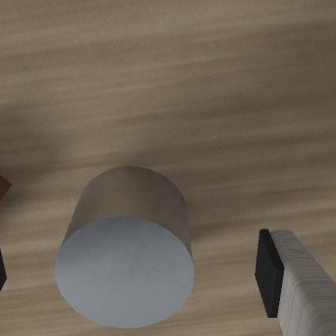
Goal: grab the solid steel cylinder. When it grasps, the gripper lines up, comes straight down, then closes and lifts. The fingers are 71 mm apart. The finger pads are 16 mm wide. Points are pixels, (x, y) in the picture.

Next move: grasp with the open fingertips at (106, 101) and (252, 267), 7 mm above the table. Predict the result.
It slips out as the fingers close.
